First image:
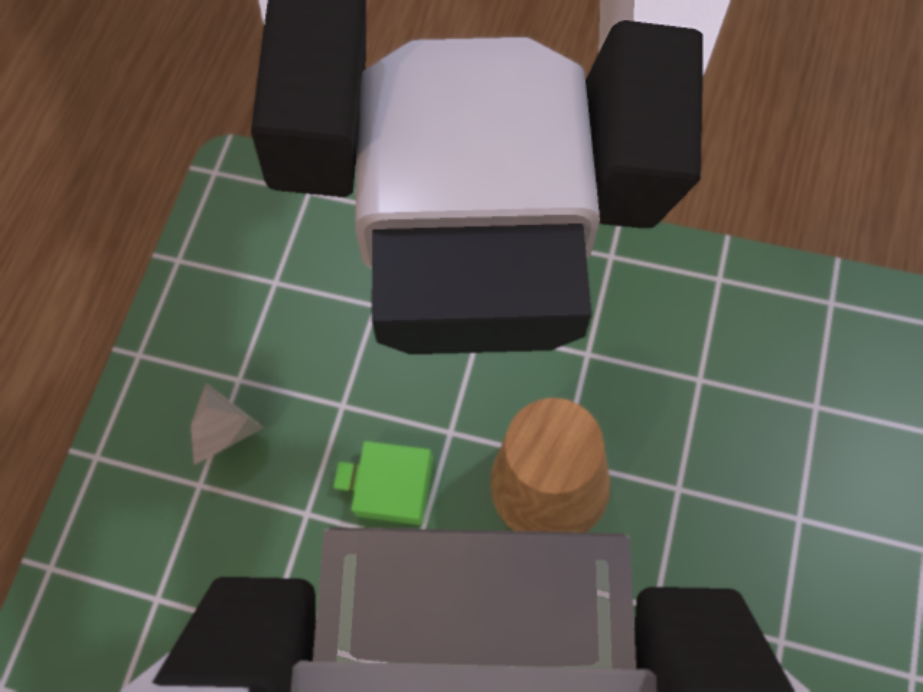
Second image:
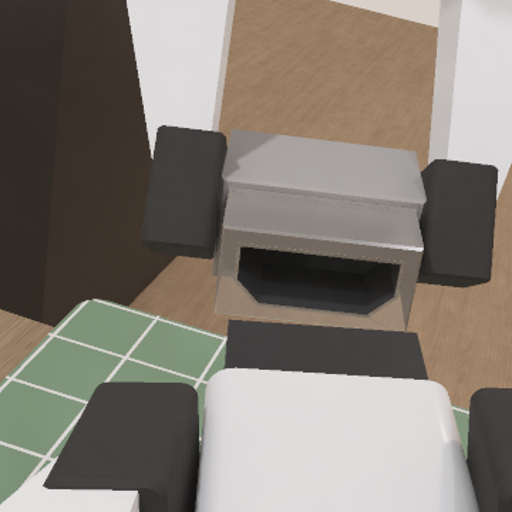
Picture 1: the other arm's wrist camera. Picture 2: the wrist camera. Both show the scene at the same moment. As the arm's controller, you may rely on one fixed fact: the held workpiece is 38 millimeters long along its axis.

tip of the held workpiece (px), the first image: (481, 337)
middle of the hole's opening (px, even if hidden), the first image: (476, 544)
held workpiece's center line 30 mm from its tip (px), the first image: (471, 115)
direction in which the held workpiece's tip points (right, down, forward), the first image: [0.03, 0.92, -0.40]
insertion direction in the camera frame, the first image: [-0.02, 0.92, -0.39]
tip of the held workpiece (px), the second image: (319, 355)
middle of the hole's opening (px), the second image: (317, 282)
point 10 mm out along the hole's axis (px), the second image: (316, 321)
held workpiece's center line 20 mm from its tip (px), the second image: (329, 472)
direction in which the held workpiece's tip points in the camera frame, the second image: [-0.06, -0.44, 0.89]
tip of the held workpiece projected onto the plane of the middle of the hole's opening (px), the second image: (319, 262)
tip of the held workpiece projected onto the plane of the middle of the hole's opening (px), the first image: (477, 538)
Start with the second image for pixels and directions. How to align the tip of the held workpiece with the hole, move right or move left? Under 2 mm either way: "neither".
neither
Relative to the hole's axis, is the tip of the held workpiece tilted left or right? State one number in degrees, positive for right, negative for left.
-3
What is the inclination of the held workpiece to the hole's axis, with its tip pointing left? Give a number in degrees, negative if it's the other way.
3
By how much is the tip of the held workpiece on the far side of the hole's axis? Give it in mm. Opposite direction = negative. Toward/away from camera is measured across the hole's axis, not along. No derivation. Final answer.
-3
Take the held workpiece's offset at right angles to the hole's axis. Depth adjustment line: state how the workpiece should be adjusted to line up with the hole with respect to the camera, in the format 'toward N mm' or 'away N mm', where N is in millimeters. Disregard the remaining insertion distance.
away 3 mm
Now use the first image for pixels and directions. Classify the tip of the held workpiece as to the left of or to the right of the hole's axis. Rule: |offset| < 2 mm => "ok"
ok
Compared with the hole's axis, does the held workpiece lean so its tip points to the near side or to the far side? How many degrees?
0°
